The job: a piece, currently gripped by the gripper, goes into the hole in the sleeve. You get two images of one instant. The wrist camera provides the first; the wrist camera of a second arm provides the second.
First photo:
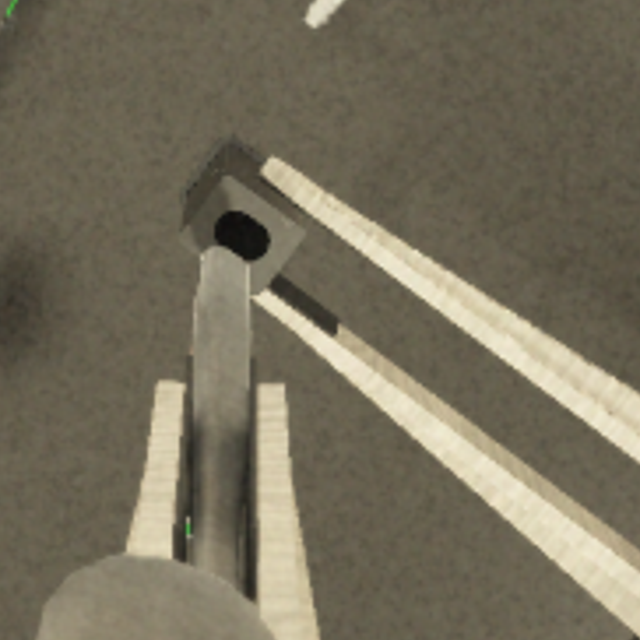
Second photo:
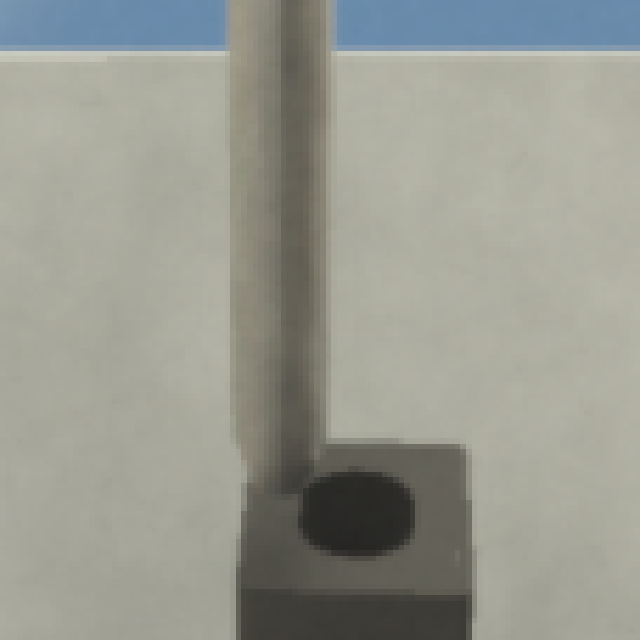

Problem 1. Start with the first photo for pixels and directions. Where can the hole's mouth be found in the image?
(242, 236)
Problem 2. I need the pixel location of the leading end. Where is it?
(225, 262)
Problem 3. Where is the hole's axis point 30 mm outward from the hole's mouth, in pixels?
(242, 279)
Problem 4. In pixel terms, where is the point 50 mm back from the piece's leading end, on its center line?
(222, 350)
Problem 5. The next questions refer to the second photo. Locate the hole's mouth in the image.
(356, 512)
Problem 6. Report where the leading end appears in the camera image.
(279, 473)
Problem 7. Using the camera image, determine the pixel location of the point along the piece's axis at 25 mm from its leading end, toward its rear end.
(280, 102)
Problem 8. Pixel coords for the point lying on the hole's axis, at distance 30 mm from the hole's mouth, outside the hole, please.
(367, 67)
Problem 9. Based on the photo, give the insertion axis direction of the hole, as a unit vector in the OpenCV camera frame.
[-0.02, 0.86, 0.50]
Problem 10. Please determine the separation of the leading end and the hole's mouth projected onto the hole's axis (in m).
0.0028 m
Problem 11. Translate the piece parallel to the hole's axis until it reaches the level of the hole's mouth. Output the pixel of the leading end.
(279, 511)
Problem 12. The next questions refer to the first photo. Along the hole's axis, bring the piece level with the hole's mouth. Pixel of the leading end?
(225, 259)
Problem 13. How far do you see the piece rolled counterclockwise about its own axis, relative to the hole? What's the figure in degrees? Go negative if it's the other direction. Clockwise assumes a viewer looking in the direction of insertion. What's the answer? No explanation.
3
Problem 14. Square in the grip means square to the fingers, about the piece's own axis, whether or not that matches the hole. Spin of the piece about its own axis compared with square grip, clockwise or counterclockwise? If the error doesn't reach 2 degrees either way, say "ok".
Clockwise
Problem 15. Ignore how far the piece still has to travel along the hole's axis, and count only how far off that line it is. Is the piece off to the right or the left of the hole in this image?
The left
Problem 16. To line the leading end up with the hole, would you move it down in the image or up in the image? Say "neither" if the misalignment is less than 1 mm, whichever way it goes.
Up
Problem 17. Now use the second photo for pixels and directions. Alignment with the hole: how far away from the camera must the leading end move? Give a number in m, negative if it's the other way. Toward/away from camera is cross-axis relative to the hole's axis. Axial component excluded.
-0.0001
